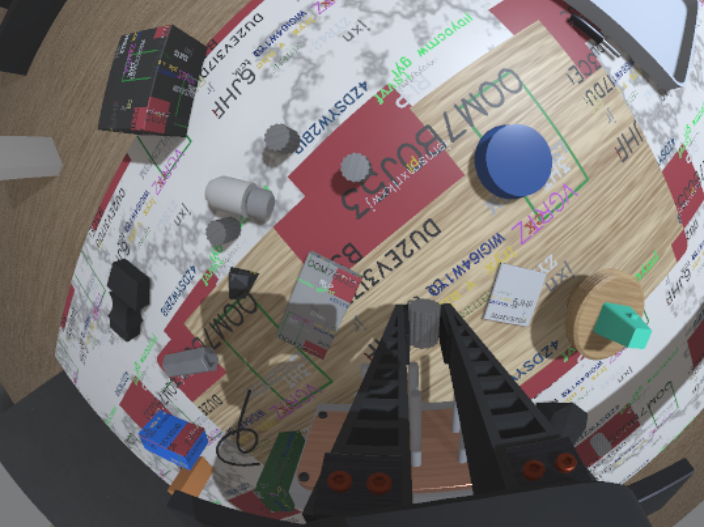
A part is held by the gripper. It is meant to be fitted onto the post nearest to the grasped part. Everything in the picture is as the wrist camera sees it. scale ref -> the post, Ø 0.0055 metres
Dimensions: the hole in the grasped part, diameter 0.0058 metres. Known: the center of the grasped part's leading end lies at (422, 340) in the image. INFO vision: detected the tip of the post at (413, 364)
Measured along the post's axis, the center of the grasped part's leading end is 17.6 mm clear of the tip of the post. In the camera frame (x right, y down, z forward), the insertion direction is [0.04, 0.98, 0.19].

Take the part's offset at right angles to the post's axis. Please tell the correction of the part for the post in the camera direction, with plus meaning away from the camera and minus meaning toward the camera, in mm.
+5.7 mm
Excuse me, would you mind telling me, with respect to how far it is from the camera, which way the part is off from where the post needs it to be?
Too near the camera
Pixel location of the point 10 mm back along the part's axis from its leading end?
(423, 323)
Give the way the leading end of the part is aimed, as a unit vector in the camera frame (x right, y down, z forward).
[0.00, 0.96, 0.28]
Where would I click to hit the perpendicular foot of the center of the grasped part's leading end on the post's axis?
(412, 335)
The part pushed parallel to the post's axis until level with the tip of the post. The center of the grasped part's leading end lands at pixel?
(423, 370)
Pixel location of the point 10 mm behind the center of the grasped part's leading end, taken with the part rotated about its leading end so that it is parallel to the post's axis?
(422, 322)
